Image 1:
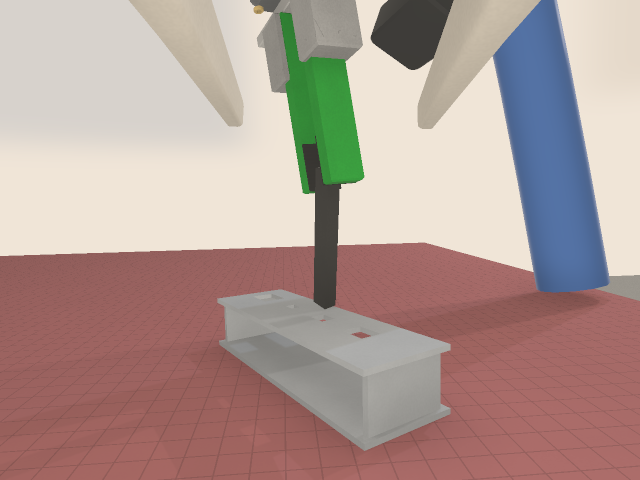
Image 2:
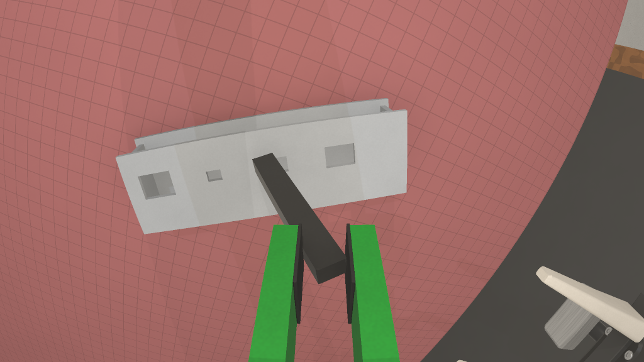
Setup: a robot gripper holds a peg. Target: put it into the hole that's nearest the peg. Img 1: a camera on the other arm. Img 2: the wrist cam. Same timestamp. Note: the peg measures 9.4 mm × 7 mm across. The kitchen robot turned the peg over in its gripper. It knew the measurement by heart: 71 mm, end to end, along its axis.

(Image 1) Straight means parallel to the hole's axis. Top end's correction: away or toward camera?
away
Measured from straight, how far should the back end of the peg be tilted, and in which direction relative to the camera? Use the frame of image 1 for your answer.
16°, away from the camera
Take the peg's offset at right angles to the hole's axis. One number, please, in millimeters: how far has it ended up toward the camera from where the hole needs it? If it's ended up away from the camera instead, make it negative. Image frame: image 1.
-7.2 mm
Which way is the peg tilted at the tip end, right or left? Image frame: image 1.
Left
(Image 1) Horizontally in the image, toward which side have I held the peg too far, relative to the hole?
The right.
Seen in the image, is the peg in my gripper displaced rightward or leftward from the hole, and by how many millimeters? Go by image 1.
Rightward, 1.0 mm
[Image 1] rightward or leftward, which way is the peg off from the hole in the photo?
rightward
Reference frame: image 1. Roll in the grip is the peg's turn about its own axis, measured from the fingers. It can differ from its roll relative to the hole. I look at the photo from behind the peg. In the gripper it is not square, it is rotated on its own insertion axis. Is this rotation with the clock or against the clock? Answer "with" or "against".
against
